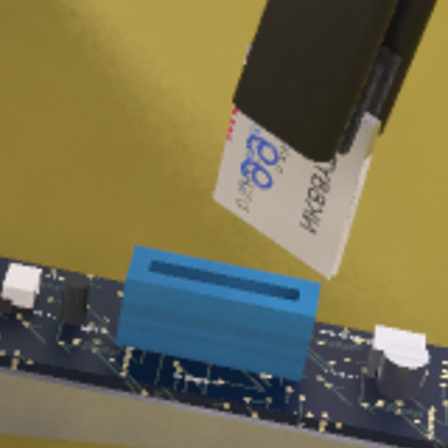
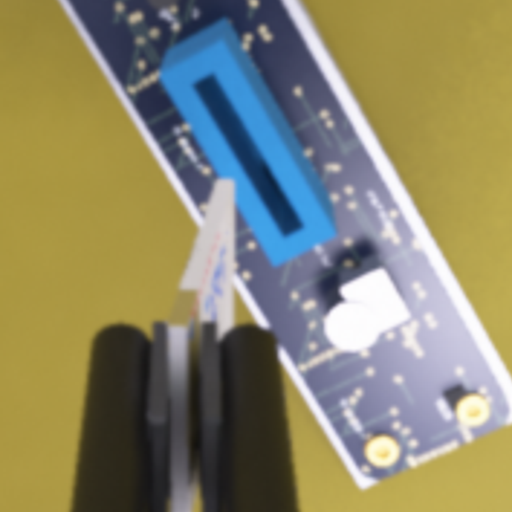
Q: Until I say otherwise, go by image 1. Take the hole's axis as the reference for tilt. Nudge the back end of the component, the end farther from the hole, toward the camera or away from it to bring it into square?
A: Away from it
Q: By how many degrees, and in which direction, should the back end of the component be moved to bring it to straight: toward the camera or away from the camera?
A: 8°, away from the camera
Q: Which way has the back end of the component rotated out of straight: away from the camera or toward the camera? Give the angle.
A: Toward the camera, 8°
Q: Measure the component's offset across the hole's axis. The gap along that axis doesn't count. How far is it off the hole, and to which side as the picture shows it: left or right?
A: 6.5 mm to the right
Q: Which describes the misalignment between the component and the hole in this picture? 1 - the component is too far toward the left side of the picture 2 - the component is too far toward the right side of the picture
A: 2
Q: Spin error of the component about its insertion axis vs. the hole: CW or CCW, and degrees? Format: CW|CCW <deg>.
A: CW 31
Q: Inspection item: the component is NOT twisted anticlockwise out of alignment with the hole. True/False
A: True
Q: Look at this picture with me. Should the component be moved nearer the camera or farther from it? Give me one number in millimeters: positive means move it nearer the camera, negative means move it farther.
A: -6.8 mm
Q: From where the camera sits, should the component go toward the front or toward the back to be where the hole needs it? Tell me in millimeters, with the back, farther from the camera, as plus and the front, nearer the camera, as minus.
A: +6.8 mm
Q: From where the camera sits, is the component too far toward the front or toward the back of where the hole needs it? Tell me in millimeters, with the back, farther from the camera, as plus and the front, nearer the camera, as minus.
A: -6.8 mm
